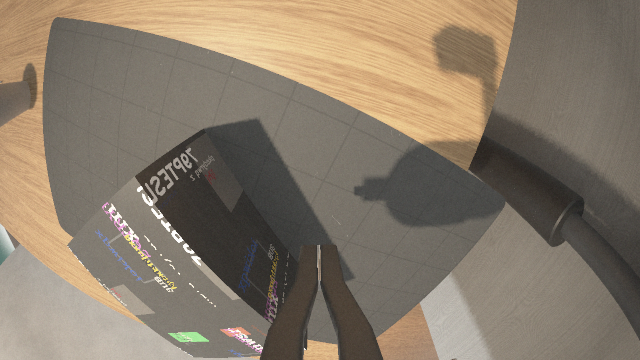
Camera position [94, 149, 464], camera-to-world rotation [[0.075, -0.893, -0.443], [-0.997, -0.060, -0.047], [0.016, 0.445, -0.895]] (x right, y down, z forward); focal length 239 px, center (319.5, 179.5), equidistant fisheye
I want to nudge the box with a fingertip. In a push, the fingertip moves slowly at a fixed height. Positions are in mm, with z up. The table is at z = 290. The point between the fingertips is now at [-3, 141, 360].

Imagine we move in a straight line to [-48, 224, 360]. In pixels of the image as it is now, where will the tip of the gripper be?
[204, 282]

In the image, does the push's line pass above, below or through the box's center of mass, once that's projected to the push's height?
Through it

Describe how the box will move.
It slides along with almost no turn.
